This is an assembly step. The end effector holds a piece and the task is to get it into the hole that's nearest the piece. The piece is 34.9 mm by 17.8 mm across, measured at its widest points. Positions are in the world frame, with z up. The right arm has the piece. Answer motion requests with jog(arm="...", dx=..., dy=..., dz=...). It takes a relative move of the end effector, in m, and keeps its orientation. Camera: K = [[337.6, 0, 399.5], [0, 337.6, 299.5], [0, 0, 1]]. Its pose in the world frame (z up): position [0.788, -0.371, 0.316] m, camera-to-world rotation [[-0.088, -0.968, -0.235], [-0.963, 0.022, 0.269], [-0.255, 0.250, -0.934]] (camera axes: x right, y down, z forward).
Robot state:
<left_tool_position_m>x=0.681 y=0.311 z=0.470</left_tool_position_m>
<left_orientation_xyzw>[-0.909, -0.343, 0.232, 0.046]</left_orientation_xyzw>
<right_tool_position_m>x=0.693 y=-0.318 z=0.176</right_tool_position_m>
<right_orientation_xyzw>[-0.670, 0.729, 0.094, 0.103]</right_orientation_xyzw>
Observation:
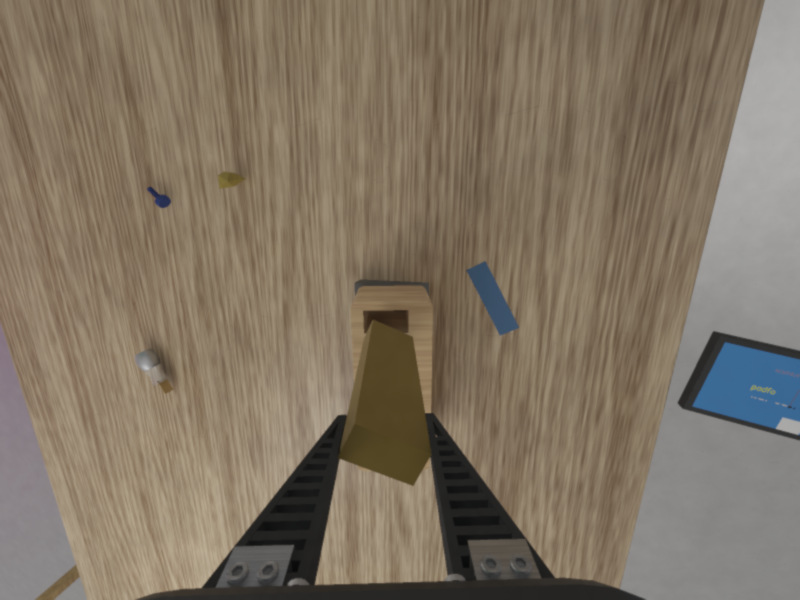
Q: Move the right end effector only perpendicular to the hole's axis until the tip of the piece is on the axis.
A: jog(arm="right", dx=0.011, dy=0.001, dz=0.000)
